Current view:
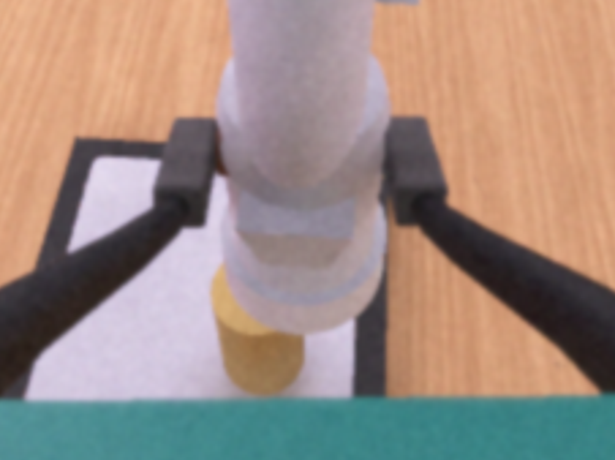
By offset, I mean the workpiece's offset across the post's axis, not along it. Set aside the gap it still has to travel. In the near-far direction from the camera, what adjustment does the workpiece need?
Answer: Move it farther from the camera.
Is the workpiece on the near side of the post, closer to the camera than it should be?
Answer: Yes
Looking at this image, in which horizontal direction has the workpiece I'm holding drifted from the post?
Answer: To the right.
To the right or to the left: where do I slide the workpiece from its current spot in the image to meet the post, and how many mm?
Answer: To the left, 9.6 mm
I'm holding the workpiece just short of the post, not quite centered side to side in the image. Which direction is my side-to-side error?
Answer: Rightward.
